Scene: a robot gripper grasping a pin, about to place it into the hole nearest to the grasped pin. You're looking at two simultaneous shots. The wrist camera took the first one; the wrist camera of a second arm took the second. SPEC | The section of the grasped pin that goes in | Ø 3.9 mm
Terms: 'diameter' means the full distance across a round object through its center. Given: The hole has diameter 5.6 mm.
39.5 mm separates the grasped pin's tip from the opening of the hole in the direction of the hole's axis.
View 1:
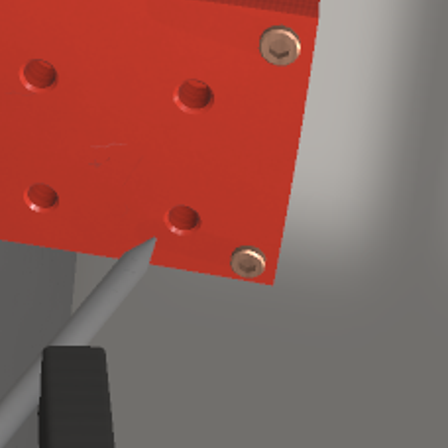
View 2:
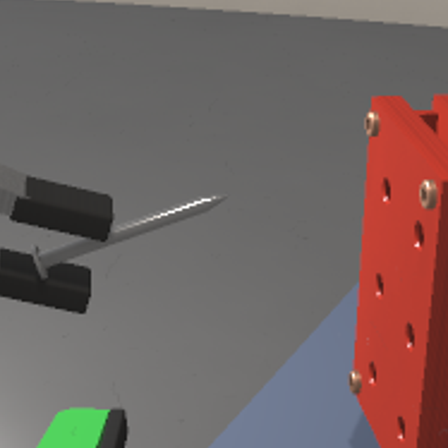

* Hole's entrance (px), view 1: x=193, y=97
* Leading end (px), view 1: x=154, y=238
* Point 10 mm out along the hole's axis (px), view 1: x=185, y=129
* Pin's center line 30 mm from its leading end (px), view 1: x=36, y=381
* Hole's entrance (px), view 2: x=386, y=190
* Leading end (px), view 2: x=227, y=196
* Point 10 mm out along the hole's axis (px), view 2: x=347, y=192
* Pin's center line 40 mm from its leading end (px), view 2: x=71, y=250
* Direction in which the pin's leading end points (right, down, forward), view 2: [0.93, -0.32, 0.16]
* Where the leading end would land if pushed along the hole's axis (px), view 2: x=384, y=188
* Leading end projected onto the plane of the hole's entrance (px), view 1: x=194, y=90

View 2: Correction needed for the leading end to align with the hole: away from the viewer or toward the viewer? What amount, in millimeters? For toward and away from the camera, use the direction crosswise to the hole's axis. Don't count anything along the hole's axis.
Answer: Toward, 1 mm

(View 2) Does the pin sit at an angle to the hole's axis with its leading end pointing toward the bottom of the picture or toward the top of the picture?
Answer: Up

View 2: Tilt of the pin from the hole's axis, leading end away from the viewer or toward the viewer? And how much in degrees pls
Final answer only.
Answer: Toward, 6°

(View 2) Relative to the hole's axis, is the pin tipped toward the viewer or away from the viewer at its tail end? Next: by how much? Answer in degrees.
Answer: Away, 6°
